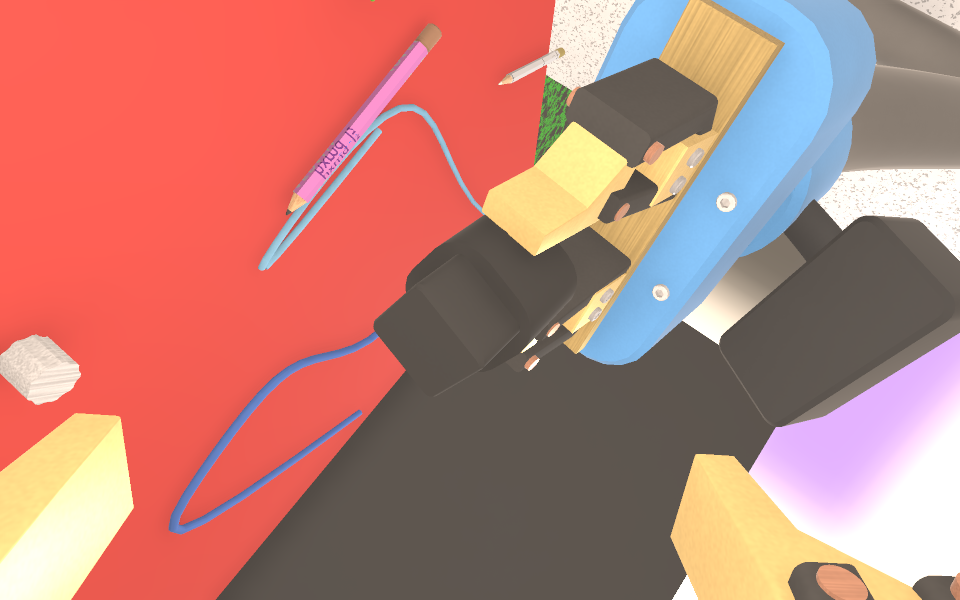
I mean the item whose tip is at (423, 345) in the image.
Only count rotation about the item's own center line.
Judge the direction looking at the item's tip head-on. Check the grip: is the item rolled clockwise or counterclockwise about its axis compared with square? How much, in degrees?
Clockwise, 22 deg

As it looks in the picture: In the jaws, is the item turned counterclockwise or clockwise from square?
Clockwise

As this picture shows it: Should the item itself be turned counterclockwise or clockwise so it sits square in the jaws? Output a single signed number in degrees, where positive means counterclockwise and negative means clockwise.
22
